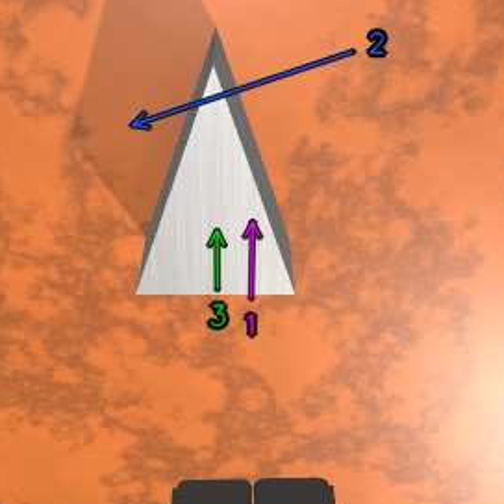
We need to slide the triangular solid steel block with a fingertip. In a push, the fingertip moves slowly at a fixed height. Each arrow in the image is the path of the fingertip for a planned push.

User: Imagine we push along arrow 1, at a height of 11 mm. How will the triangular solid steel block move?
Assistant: It slides, and turns counterclockwise by about 10° (seen from above).
